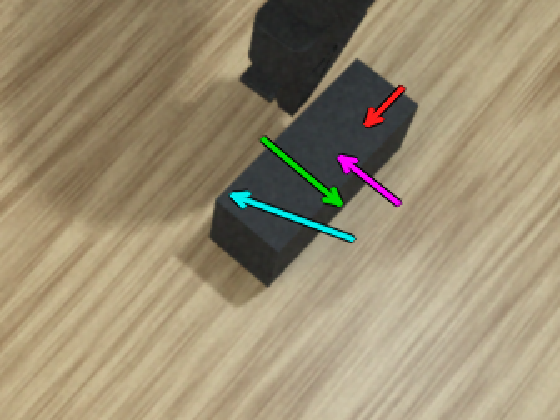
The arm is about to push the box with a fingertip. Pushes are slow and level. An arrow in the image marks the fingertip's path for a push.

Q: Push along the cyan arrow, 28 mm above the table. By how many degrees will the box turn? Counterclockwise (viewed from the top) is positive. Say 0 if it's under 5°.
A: -42
